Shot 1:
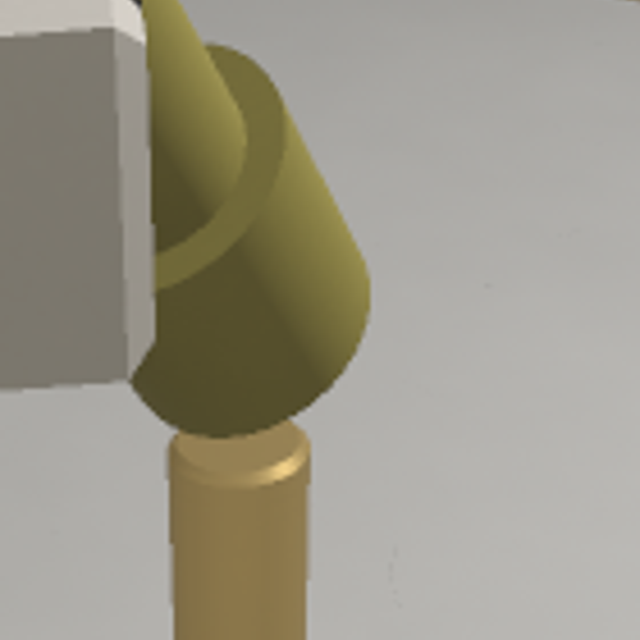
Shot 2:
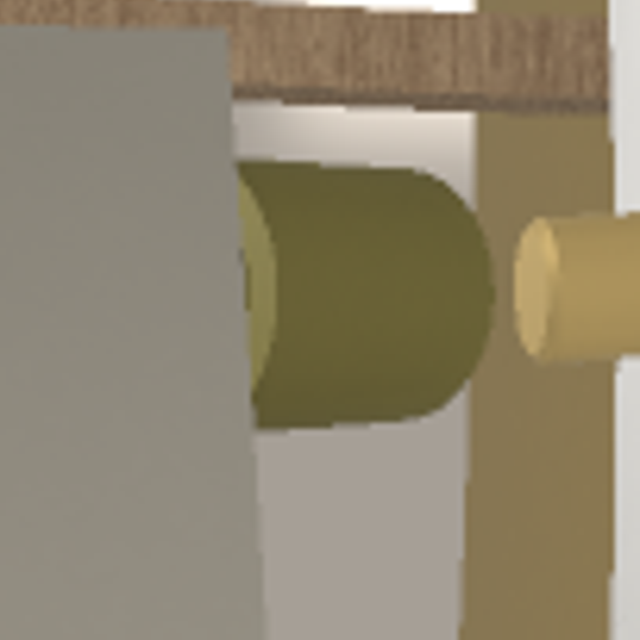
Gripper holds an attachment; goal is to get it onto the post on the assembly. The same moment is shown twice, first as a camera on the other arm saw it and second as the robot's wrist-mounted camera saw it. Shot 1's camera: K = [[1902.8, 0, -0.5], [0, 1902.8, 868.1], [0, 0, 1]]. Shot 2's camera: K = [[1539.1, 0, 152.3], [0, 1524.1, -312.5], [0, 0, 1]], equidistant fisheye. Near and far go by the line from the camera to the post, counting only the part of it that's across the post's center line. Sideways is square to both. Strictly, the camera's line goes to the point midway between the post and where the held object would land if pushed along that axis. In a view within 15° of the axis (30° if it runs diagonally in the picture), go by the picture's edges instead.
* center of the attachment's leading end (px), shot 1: [247, 323]
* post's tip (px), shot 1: [238, 439]
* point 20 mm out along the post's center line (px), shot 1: [236, 206]
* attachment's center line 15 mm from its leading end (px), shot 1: [177, 215]
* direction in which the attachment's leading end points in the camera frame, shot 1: [0.45, 0.28, 0.85]
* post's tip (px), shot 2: [530, 292]
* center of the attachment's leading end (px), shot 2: [400, 294]
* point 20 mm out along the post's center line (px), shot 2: [273, 302]
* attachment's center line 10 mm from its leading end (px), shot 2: [302, 295]
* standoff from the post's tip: 0.010 m
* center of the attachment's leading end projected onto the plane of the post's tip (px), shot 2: [527, 288]
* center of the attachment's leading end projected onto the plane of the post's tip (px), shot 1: [247, 436]
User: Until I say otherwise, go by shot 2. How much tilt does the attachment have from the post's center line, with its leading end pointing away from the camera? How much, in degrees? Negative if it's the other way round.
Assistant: 34
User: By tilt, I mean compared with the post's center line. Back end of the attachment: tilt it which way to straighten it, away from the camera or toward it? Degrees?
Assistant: Away from the camera, 34°
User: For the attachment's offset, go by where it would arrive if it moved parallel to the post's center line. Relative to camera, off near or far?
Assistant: Far
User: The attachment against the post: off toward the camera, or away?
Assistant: away
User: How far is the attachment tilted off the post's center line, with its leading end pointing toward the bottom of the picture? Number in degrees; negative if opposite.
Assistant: 1
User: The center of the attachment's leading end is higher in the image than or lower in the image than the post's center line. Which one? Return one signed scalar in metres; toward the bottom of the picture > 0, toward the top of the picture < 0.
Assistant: 0.000
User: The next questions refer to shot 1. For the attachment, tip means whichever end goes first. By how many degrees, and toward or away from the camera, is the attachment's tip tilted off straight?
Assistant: 29 degrees, away from the camera.
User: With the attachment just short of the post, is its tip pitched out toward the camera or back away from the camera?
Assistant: Back away from the camera
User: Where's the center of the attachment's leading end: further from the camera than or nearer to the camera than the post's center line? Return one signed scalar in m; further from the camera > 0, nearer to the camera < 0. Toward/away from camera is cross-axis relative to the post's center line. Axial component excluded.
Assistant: 0.000
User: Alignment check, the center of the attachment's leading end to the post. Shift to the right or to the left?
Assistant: left
